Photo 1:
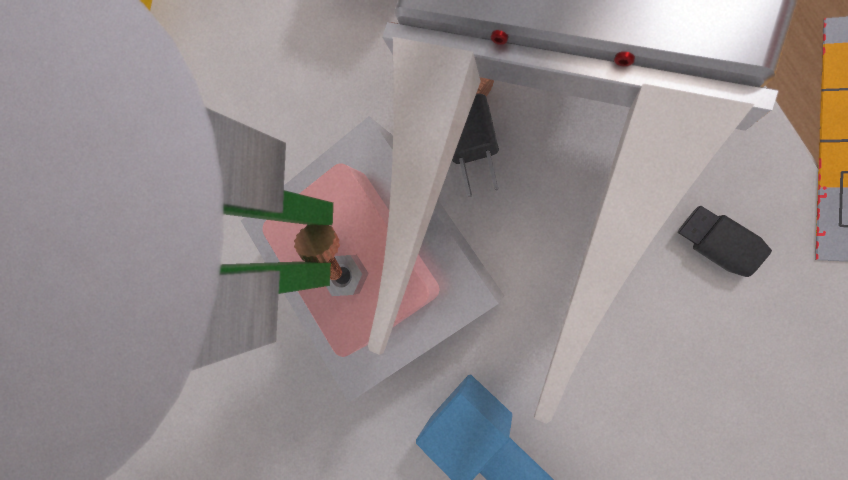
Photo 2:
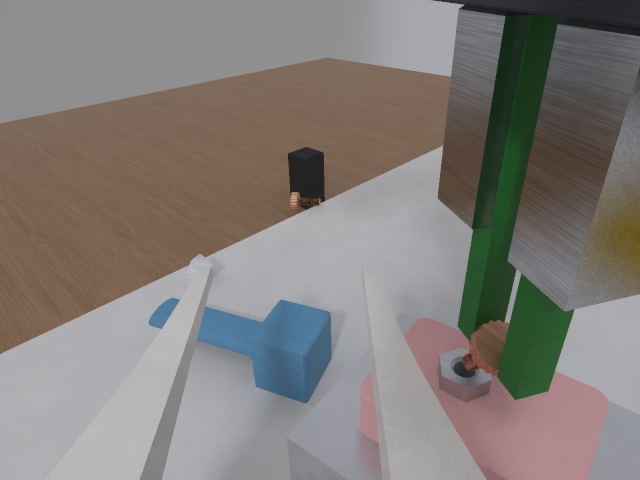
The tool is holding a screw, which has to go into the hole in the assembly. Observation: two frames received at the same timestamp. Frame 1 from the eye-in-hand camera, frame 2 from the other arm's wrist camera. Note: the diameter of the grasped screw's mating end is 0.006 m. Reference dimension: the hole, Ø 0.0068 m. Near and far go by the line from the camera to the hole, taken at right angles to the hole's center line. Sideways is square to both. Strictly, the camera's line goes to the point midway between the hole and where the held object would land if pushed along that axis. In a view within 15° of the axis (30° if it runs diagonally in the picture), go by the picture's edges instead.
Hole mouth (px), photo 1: (341, 275)
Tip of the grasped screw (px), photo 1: (334, 273)
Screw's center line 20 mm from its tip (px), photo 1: (317, 243)
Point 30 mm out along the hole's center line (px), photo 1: (299, 280)
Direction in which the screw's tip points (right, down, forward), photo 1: [0.13, 0.57, 0.81]
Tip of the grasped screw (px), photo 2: (470, 361)
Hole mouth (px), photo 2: (464, 367)
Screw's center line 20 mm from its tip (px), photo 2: (496, 347)
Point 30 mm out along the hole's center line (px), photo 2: (478, 292)
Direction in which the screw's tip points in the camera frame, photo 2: [-0.08, 0.45, 0.89]
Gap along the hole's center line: 2.7 mm
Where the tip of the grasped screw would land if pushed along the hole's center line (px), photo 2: (469, 368)
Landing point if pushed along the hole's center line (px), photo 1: (338, 273)
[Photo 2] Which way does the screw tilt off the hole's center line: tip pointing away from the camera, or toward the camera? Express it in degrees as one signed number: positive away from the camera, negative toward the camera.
29
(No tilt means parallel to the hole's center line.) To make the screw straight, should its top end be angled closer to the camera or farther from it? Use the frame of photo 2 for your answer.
It should be angled farther from the camera.
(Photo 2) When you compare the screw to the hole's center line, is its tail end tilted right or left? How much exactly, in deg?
Right, 17°
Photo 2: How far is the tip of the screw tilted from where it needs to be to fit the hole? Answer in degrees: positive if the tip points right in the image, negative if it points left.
-17°
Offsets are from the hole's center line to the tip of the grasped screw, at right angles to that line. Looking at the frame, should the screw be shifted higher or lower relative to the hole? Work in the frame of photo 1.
Lower
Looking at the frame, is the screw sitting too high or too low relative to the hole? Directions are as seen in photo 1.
Too high
